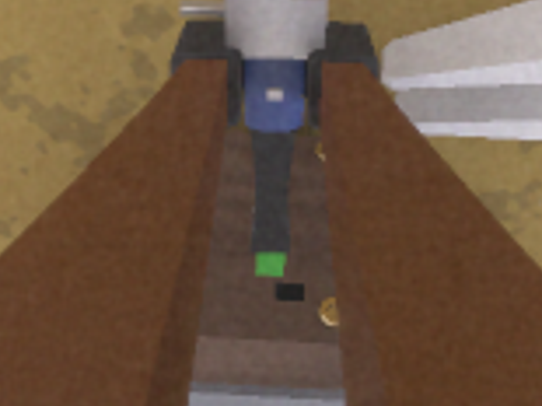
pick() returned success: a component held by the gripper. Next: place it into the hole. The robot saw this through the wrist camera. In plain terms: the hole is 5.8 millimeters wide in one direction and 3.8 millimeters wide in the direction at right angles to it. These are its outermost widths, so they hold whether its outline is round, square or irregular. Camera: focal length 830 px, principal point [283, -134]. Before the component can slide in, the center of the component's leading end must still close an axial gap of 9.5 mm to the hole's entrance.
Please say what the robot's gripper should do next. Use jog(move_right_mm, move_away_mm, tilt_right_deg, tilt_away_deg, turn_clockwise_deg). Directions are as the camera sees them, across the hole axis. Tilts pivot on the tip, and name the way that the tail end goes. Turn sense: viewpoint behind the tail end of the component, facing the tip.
jog(4.2, 2.5, 2, 4, 1)

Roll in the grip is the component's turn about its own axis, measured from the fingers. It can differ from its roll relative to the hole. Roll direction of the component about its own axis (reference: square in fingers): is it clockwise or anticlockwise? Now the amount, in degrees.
Hard to tell from this view: probably between 21.0 deg clockwise and 14.0 deg anticlockwise. I'd look again from closer, or from another side.

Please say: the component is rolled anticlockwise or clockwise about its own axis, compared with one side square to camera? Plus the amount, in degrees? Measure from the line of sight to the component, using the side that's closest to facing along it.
Hard to tell from this view: somewhere between 20.0 deg clockwise and 15.0 deg anticlockwise. I'd look again from closer, or from another side.
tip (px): [270, 268]
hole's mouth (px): [290, 291]
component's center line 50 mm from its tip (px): [274, 77]
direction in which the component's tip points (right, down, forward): [-0.02, 0.85, 0.53]
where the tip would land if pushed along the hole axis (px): [267, 300]
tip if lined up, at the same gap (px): [293, 259]
